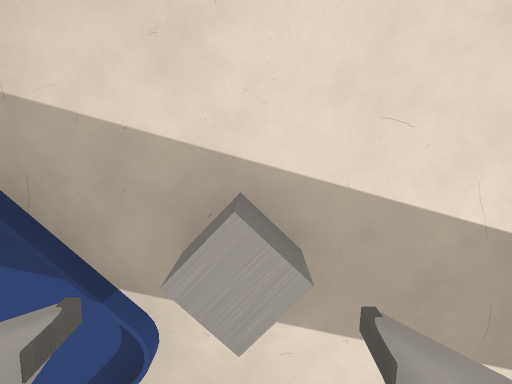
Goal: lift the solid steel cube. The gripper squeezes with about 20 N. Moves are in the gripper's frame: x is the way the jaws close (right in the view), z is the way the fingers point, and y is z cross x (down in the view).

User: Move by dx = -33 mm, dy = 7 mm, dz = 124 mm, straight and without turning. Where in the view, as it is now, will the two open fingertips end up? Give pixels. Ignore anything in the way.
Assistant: (124, 226) and (258, 230)

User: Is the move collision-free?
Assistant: No
